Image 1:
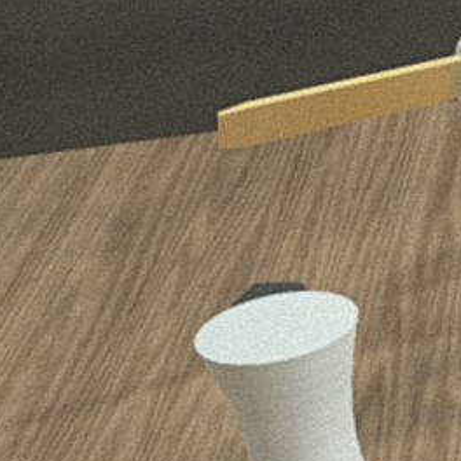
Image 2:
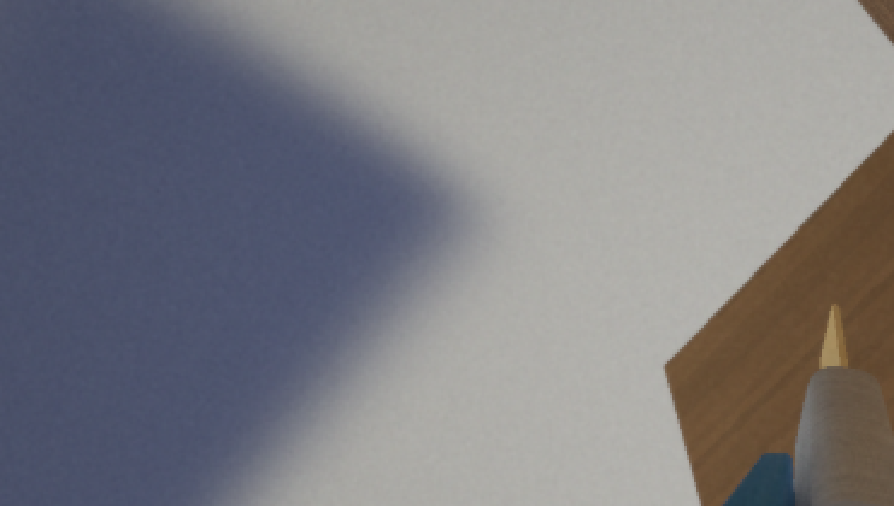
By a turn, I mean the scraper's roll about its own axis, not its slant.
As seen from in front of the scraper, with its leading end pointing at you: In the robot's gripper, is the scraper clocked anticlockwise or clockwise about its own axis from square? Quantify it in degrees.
anticlockwise, 14°
